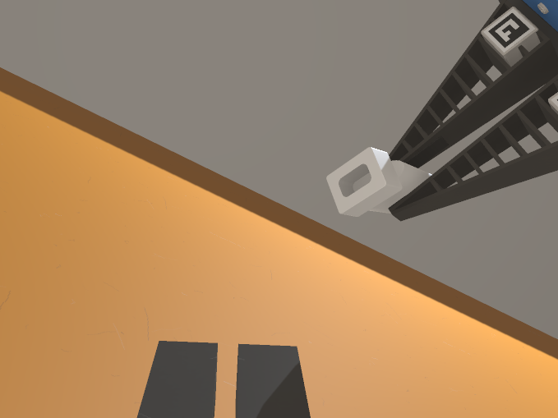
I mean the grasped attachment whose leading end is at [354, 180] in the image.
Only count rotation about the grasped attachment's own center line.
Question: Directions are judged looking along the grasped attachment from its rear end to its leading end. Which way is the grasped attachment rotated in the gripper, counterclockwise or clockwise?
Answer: Counterclockwise
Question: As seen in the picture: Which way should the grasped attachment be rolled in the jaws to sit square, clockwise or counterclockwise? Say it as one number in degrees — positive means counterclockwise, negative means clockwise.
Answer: 12
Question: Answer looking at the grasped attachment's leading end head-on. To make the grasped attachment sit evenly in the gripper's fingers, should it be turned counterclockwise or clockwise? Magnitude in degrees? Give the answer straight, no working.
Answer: 12° counterclockwise
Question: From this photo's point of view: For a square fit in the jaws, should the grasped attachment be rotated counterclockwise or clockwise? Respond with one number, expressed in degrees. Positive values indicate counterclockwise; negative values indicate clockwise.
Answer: 12
